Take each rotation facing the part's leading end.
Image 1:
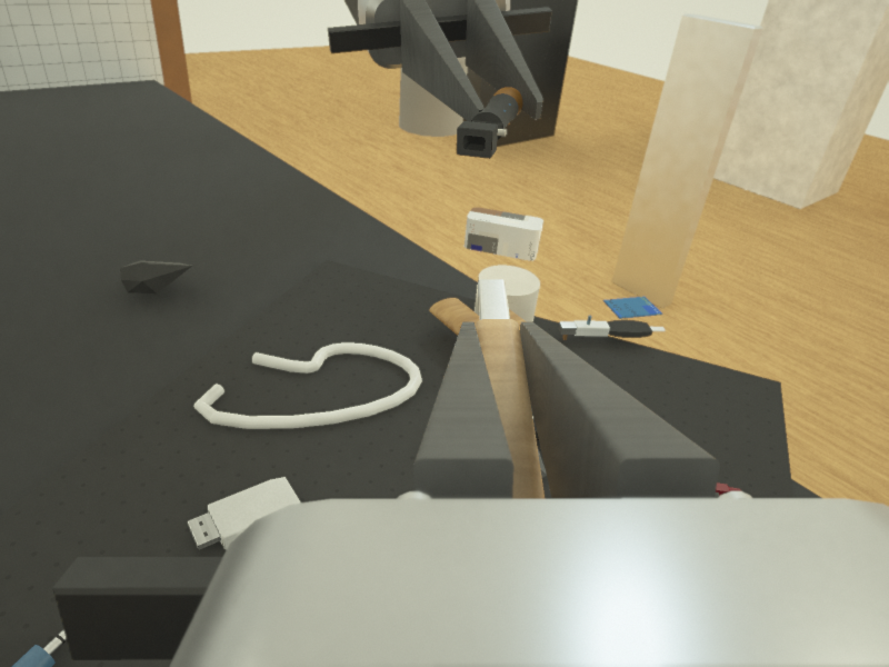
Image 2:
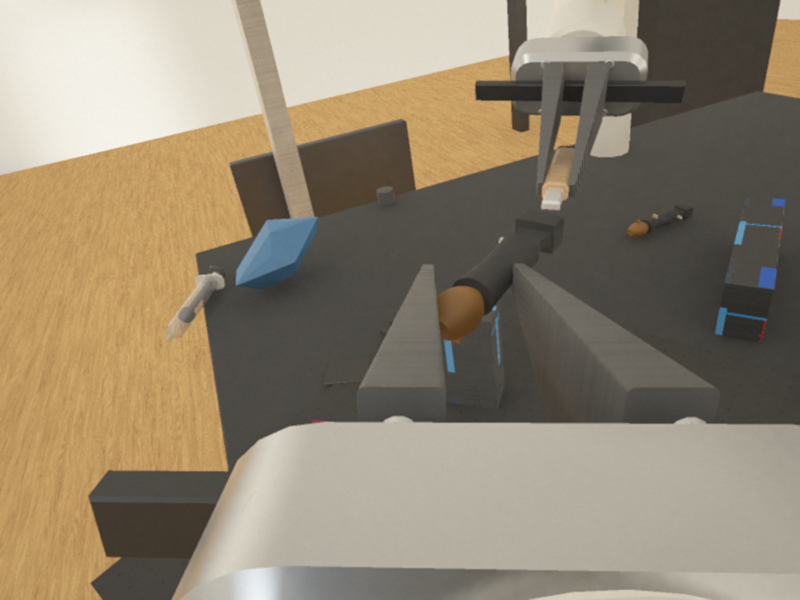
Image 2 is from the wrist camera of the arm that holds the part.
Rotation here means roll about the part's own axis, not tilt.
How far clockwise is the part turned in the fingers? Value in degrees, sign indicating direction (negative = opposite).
4

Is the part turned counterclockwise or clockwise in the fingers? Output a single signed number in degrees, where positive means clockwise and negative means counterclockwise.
4
